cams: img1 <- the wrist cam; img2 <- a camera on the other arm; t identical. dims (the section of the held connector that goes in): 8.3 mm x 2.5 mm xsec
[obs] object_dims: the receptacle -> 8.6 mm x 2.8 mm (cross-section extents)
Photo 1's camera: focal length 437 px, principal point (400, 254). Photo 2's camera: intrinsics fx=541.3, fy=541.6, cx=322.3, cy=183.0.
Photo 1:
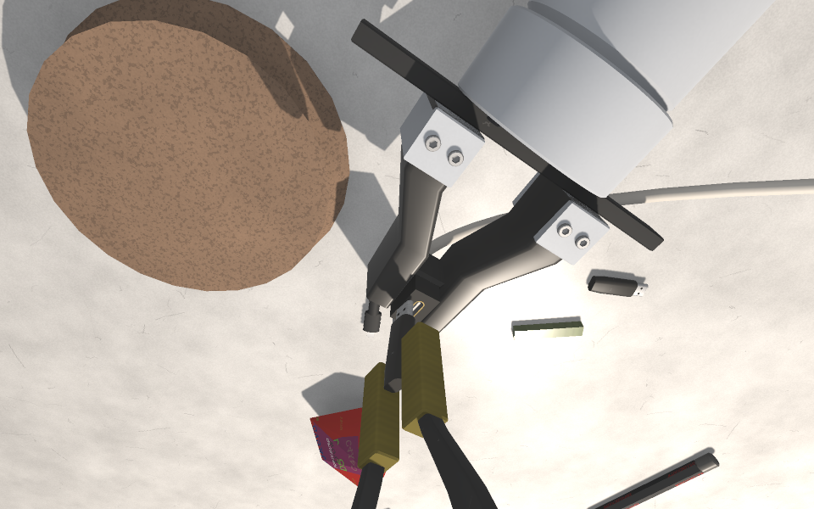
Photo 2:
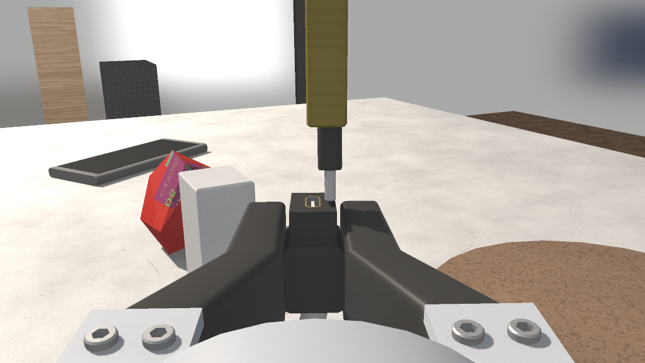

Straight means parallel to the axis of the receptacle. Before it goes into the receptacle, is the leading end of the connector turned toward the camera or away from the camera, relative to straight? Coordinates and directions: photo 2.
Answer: toward
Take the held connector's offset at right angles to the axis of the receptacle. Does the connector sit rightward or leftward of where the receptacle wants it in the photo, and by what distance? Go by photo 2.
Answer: Rightward, 4.0 mm
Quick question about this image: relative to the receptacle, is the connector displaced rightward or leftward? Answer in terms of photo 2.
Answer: It's displaced rightward.
